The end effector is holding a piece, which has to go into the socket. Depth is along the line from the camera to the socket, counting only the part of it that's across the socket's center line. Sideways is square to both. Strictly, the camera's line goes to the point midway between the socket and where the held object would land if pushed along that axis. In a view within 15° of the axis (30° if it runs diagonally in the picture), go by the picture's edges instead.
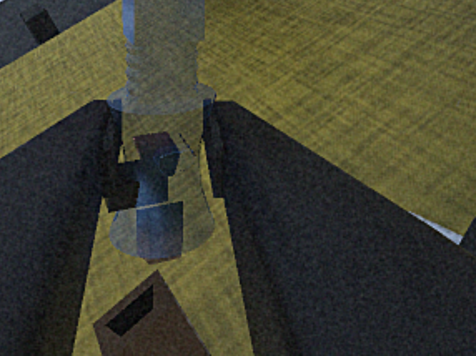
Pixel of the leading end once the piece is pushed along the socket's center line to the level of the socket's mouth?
(175, 275)
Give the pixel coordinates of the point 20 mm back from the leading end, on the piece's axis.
(162, 146)
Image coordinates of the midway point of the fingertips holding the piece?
(162, 118)
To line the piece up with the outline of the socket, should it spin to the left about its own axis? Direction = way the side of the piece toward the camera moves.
No
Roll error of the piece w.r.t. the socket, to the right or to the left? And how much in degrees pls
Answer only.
6° left
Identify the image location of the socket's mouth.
(133, 313)
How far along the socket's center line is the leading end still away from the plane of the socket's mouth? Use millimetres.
5.0 mm
